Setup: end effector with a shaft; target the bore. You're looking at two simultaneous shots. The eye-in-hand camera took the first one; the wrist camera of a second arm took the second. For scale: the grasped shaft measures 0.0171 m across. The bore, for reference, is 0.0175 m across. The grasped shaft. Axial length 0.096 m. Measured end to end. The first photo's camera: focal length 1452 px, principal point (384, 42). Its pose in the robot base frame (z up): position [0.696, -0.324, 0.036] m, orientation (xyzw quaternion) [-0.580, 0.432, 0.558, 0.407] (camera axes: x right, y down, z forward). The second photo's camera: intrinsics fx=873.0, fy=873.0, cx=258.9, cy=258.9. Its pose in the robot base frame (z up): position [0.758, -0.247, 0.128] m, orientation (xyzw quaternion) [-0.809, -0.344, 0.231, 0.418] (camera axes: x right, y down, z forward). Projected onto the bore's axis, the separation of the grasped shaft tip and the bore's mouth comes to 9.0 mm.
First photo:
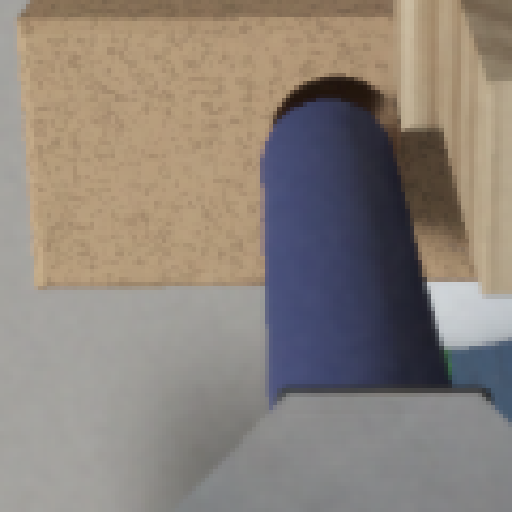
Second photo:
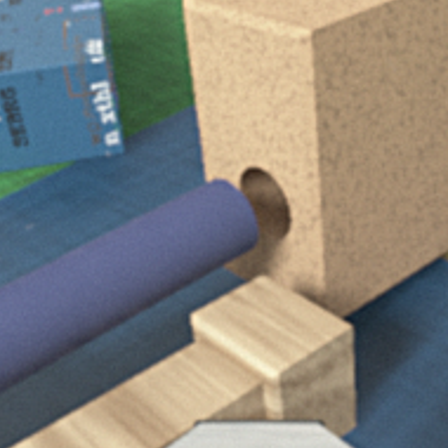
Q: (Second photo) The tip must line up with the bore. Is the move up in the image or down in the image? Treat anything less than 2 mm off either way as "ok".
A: ok

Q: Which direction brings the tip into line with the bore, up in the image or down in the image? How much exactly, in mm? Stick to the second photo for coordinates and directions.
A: Down, 1 mm

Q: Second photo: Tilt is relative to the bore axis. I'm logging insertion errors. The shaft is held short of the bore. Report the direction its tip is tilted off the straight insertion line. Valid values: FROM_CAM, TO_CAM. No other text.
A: TO_CAM

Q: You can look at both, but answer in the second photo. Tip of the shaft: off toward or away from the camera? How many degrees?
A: Toward, 3°

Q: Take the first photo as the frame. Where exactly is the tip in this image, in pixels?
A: (327, 162)

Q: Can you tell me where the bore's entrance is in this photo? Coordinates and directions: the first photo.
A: (335, 137)

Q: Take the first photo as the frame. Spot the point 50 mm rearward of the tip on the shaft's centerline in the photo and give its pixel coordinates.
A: (357, 370)

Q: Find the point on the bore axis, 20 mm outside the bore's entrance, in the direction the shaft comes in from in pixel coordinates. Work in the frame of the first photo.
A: (338, 196)

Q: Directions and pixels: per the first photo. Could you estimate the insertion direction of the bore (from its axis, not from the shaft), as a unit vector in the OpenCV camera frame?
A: [-0.05, -0.29, 0.95]

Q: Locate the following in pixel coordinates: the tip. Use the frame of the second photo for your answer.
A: (232, 214)

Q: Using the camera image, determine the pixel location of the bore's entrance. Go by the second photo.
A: (264, 203)

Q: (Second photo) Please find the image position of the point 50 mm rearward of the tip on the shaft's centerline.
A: (24, 326)

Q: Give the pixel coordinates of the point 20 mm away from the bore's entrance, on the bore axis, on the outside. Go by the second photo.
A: (192, 240)

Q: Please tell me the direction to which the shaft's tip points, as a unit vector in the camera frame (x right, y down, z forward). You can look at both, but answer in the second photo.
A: [0.76, -0.44, 0.48]

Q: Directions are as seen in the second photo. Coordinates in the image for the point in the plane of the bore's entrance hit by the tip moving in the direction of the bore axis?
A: (264, 198)

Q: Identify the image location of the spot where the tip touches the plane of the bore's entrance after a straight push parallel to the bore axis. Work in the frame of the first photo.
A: (327, 137)

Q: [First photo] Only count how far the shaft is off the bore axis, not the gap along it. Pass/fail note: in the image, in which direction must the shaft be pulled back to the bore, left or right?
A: Right

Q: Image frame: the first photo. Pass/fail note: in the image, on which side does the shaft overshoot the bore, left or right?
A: Left
